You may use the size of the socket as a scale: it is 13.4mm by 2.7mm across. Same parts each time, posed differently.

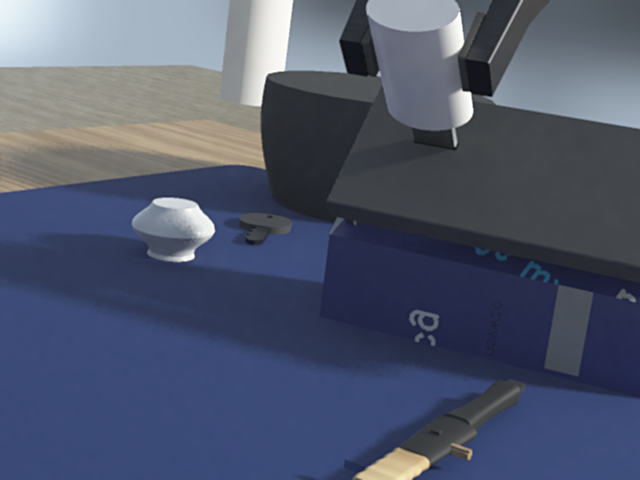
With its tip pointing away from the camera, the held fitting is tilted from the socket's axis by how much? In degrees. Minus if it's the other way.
0
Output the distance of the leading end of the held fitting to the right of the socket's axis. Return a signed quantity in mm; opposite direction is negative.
0
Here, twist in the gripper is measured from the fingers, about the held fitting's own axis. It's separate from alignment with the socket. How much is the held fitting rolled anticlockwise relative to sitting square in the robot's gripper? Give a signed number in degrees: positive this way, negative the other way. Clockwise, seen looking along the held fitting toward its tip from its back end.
0

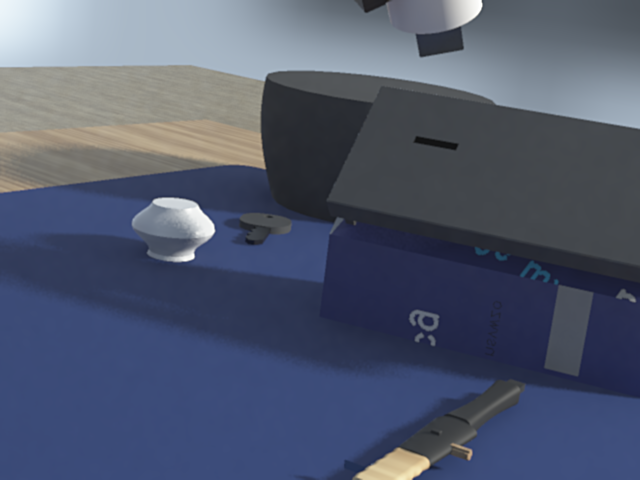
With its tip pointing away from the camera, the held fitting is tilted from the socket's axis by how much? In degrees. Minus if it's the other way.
0
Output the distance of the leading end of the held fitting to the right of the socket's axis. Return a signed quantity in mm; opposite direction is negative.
6

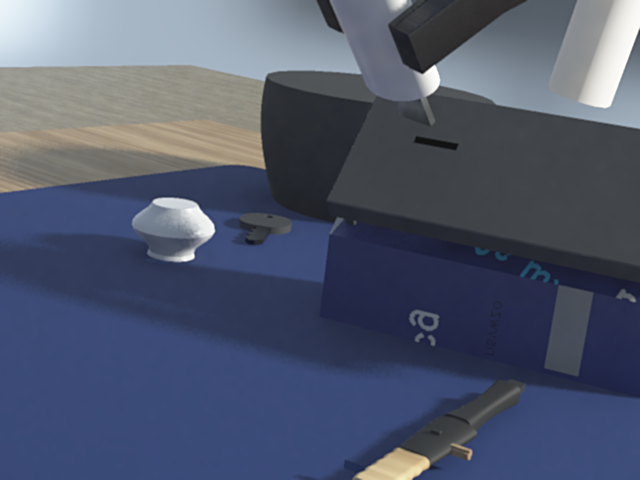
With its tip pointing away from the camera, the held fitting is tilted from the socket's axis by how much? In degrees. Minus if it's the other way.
-8
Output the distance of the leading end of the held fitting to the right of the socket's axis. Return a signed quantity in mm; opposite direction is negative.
-4
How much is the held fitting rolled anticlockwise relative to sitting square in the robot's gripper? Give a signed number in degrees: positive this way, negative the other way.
8

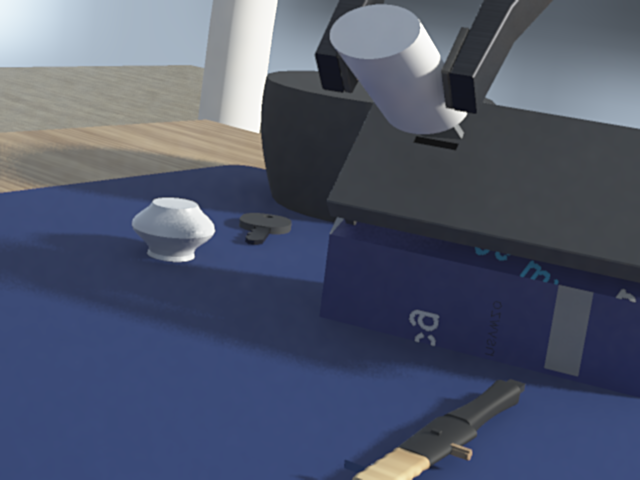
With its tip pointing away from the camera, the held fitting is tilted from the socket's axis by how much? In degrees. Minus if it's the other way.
8
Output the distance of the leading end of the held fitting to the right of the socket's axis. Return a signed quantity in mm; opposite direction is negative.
2
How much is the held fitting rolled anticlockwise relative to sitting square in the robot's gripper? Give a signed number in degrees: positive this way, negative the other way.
1

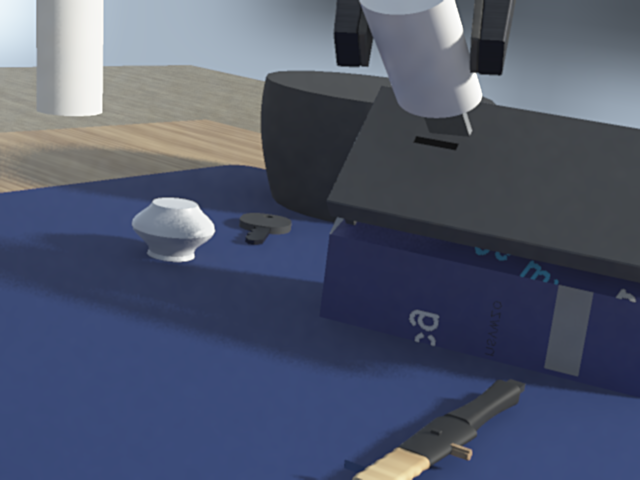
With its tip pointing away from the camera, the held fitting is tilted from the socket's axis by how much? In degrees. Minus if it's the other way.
-3
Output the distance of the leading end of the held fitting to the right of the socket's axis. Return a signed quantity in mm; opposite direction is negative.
5
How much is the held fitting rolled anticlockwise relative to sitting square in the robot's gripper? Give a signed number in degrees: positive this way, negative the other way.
-14

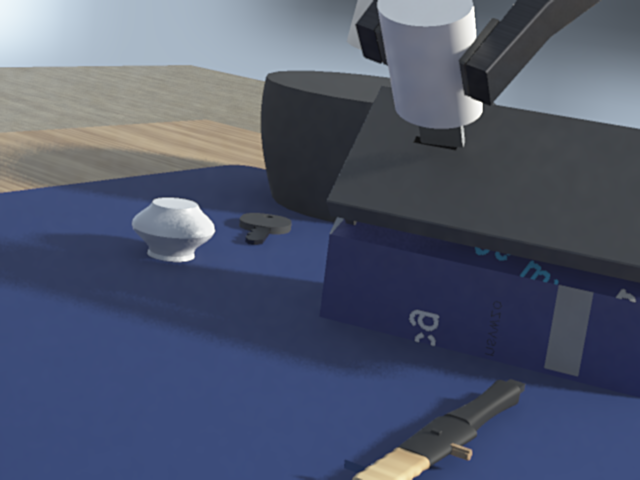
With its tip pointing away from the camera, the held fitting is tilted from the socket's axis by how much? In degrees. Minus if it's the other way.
-1
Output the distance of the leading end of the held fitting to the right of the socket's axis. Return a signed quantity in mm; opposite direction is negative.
2
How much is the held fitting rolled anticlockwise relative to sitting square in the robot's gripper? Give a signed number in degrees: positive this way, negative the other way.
19

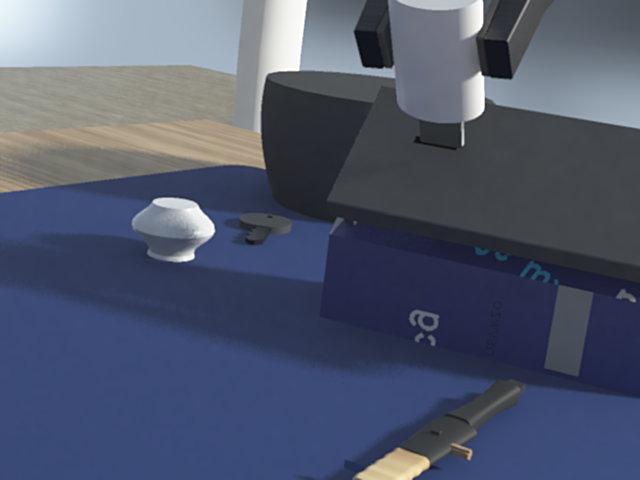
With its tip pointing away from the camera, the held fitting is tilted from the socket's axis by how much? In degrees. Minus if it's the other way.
-6
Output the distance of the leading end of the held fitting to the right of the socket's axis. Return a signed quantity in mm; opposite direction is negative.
2
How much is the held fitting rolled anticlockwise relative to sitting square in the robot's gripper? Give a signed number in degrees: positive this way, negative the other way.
0

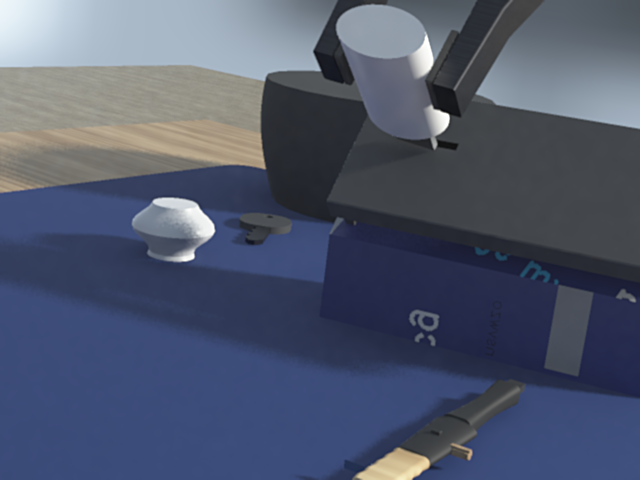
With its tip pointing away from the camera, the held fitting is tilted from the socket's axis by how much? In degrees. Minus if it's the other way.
7
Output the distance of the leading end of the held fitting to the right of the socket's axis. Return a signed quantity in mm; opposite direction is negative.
-5
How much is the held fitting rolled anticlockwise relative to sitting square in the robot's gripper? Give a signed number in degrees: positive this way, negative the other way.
-1
